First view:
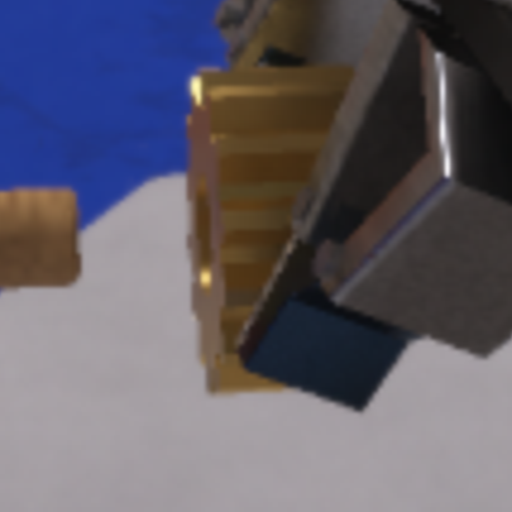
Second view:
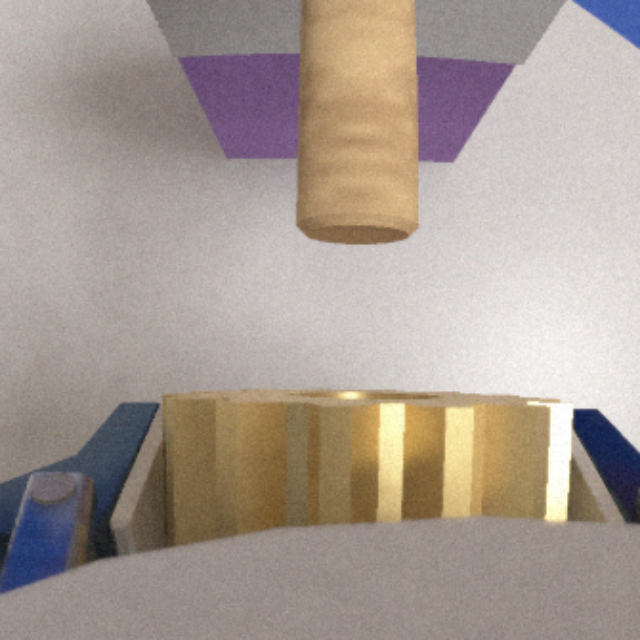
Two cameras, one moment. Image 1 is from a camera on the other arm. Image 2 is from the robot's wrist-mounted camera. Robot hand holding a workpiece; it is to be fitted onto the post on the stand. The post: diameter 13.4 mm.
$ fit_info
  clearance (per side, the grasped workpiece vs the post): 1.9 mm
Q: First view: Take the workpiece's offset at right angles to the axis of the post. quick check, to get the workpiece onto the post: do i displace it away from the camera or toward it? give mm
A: toward the camera, 1.7 mm
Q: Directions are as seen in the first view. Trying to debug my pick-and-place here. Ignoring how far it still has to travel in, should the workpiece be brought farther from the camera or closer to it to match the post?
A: Closer
